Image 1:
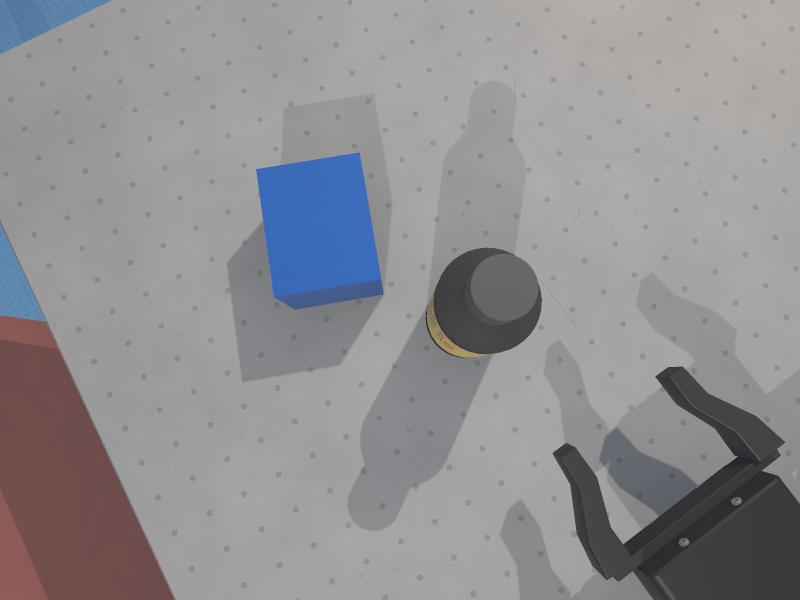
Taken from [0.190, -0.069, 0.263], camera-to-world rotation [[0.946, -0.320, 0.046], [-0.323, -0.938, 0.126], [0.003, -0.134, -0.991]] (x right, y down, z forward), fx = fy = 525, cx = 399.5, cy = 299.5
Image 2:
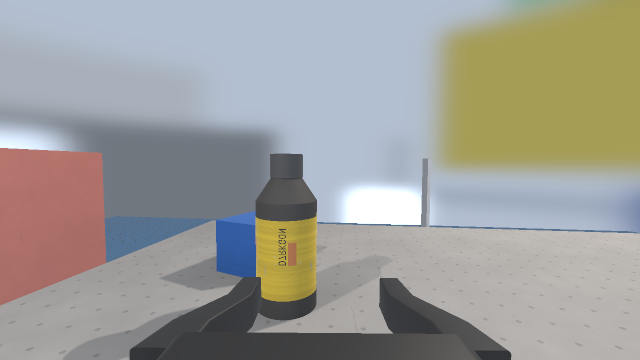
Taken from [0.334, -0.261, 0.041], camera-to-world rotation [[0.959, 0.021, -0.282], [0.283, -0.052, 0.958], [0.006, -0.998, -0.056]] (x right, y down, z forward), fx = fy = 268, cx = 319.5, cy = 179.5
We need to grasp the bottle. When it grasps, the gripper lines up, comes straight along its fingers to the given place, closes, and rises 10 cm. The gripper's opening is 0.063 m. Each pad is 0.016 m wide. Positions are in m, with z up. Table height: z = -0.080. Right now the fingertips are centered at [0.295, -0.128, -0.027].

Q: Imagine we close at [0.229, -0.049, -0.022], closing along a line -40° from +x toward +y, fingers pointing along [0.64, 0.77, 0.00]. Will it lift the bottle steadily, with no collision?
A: No
